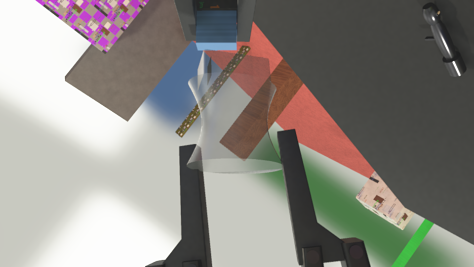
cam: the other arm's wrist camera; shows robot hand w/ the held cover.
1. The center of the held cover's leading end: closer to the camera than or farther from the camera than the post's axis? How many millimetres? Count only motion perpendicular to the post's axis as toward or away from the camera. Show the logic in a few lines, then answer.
Leading end at x=232, y=64, post at x=216, y=46
Gap along the axis ≈ 17.2 mm
Pushed straight on, it lands at x=233, y=31
Its miss has a component of 15.8 px closer to the camera
Scale that way ≈ 1.08 px/mm
Offset = 15.8 / 1.08 = 14.6 mm
Final answer: Closer, 14.6 mm

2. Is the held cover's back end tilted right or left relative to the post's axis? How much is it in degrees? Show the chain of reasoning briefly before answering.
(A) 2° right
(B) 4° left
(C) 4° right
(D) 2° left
Leading end at x=232, y=64
30 mm back along its center line: x=235, y=123
If it were straight, that would be at x=231, y=126
The difference has a component of 2.9 px right
At about 2.3 px/mm, that's 2.9 / 2.3 = 1.3 mm
Its back end leans asin(1.3 / 30) = 2° that way, so its leading end points left
Final answer: A

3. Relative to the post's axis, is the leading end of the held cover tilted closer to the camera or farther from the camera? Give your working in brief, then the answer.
Leading end at x=232, y=64
30 mm back along its center line: x=235, y=123
If it were straight, that would be at x=231, y=126
The difference has a component of 2.7 px closer to the camera
At about 0.6 px/mm, that's 2.7 / 0.6 = 4.5 mm
Its back end leans asin(4.5 / 30) = 9° that way, so its leading end points farther from the camera
Final answer: Farther

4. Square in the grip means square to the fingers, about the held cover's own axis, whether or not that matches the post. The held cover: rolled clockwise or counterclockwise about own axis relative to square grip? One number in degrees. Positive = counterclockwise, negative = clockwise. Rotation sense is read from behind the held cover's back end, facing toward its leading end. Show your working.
Across its leading end, its midline runs from x=200, y=59 to x=262, y=68
Square in the fingers, that would run from x=201, y=68 to x=265, y=60
So it's rolled about 25° clockwise
Final answer: -25

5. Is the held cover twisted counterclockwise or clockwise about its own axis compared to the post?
Clockwise

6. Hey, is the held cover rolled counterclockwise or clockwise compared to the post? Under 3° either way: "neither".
Clockwise

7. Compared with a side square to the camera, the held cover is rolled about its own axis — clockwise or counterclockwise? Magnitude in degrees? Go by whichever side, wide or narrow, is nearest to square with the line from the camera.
Clockwise, 17°
